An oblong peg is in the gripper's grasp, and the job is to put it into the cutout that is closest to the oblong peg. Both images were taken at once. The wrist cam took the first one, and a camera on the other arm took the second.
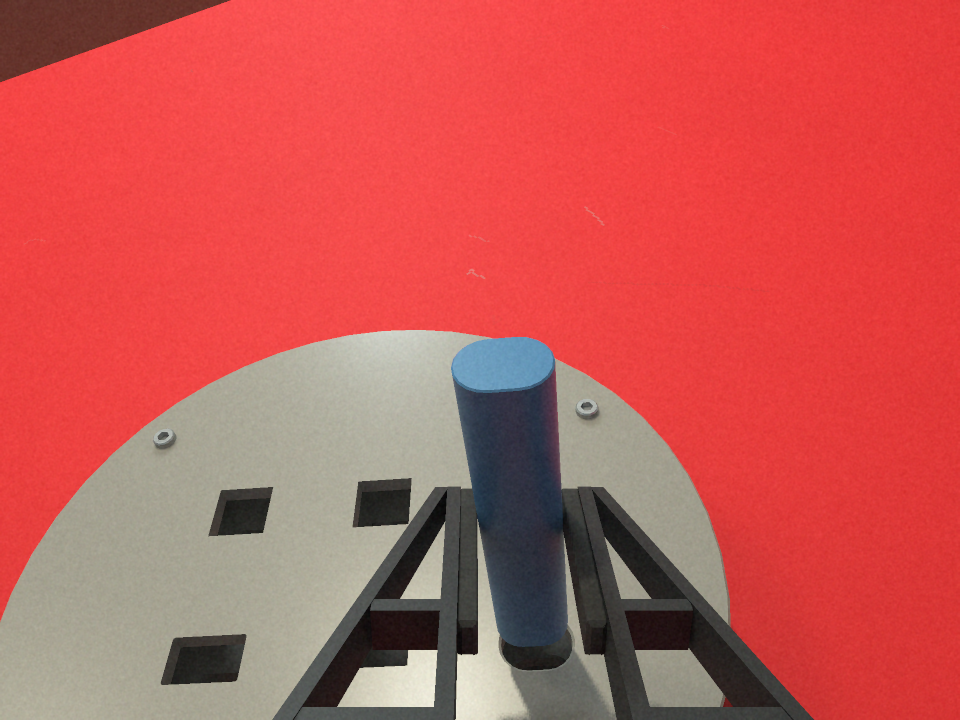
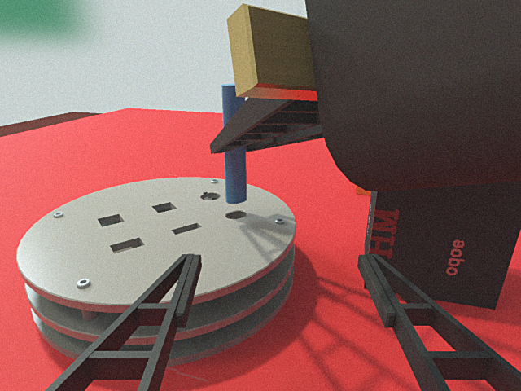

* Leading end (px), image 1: (532,621)
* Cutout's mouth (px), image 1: (536,642)
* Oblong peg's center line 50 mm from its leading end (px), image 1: (506,397)
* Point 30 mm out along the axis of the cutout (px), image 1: (524,537)
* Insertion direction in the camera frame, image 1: [0.10, 0.72, 0.69]
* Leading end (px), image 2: (236,200)
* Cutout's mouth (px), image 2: (236,214)
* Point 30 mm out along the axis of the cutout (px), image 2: (235,157)
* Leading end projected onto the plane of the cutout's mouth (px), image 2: (236,215)
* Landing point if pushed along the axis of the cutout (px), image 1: (534,646)
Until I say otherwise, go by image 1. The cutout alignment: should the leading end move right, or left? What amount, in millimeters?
Right, 0.3 mm
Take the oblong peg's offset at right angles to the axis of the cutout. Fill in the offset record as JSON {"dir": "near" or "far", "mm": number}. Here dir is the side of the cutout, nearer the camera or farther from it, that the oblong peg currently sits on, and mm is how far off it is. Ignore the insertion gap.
{"dir": "near", "mm": 0.6}
